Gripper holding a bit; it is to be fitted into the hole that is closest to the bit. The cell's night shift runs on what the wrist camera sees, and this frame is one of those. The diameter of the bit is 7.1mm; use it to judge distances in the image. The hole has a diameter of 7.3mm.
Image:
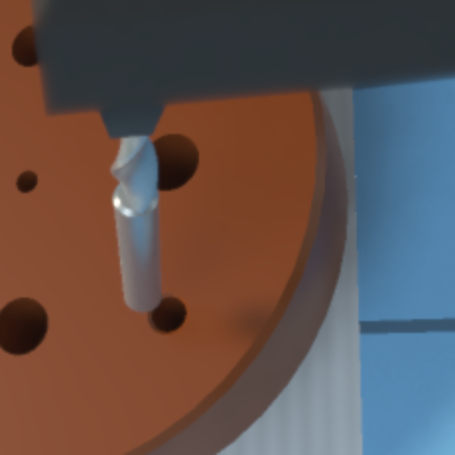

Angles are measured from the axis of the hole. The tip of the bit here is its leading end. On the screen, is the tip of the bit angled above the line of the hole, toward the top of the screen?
No
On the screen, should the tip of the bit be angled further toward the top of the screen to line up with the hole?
Yes
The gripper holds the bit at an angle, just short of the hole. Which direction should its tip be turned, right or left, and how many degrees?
Right, 18 degrees
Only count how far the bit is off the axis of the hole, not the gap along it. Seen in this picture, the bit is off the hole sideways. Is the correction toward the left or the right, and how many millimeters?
Toward the right, 1 mm
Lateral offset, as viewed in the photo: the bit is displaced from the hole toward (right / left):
Left
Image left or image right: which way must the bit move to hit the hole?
Image right
